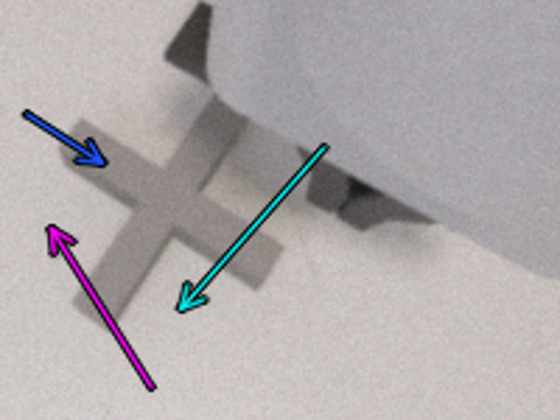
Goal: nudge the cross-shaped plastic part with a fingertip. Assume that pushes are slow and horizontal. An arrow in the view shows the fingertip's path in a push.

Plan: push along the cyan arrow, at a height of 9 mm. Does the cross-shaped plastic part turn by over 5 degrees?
Yes
